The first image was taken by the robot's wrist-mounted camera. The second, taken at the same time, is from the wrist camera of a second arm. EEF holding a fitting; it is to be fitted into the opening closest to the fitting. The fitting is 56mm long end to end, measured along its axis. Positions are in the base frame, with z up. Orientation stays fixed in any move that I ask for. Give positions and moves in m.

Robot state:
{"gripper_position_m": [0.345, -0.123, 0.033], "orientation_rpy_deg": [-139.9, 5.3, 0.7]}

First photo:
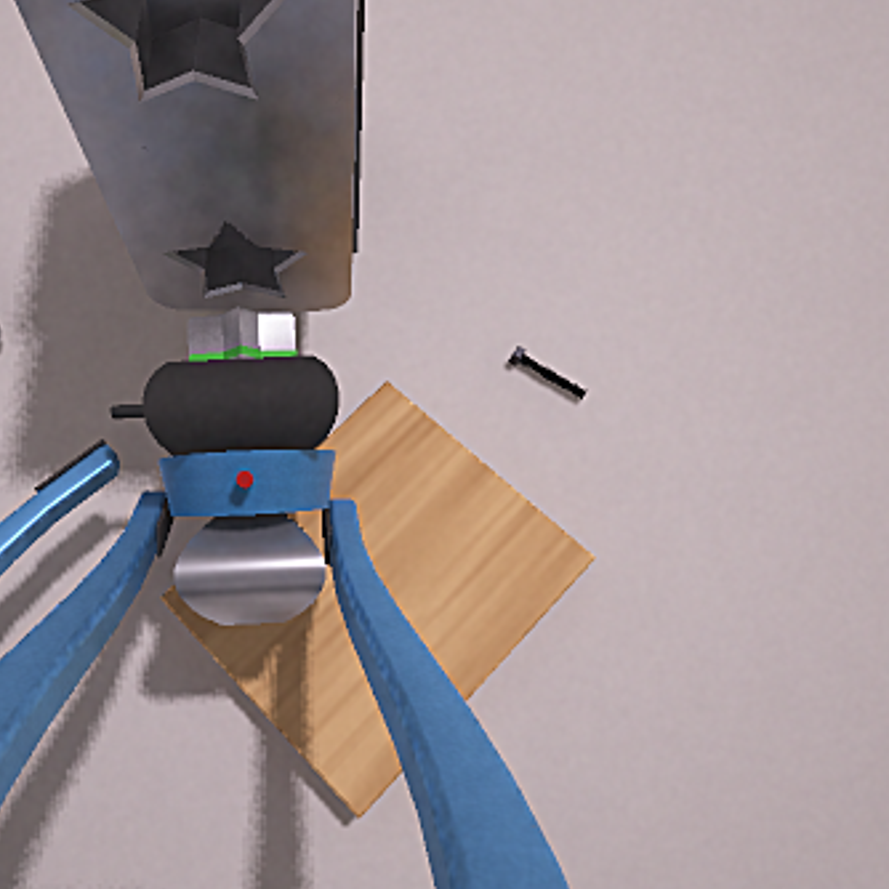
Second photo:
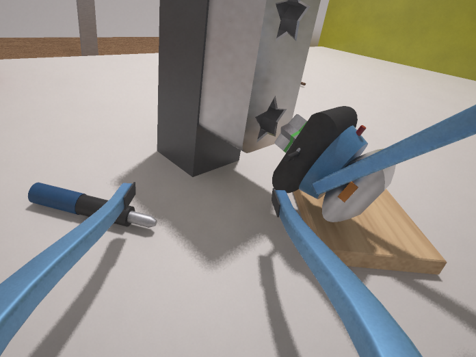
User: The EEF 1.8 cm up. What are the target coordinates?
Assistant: [0.345, -0.123, 0.051]
